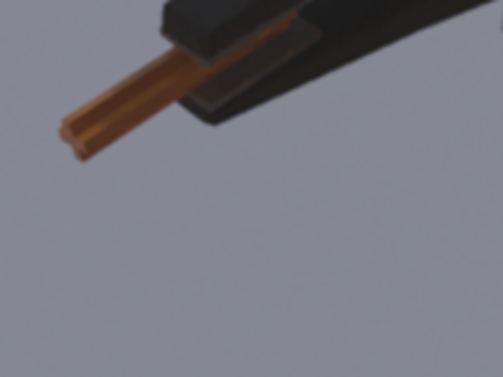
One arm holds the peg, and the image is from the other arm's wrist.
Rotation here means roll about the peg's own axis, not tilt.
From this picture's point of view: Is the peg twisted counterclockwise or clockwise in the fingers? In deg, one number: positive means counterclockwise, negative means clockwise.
17.0

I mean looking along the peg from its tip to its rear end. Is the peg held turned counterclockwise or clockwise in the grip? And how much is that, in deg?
counterclockwise, 17.0°
